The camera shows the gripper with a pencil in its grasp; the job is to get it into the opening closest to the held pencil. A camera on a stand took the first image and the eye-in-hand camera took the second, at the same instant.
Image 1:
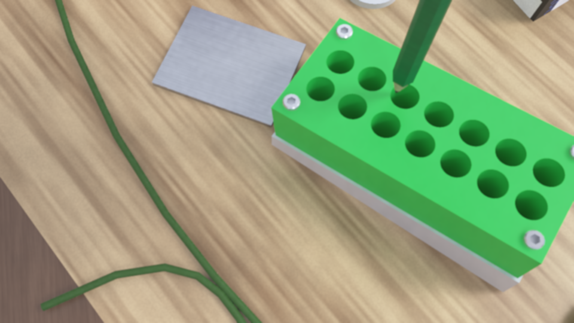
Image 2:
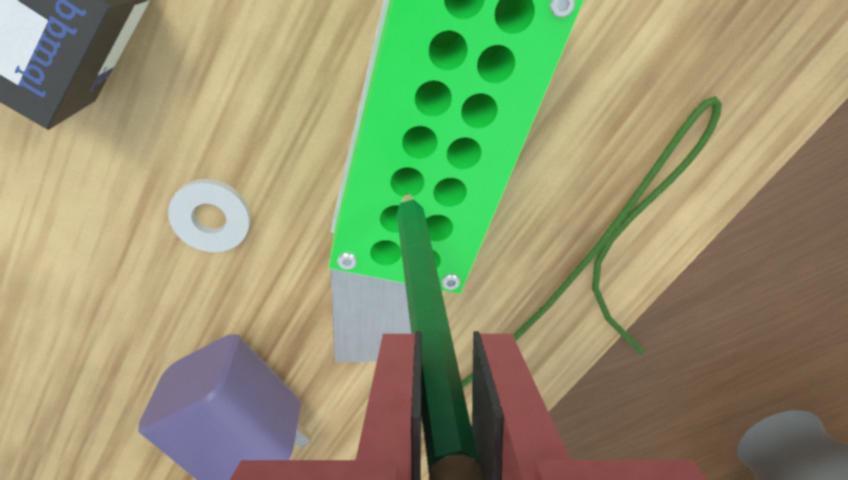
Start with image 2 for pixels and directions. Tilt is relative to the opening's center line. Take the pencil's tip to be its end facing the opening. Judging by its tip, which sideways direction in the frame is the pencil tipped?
Left
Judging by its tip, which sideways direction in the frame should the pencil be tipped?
Right
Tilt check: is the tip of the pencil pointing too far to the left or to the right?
left
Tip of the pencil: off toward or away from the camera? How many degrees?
Away, 4°
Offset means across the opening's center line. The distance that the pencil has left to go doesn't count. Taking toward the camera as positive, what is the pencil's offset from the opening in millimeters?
-3.4 mm
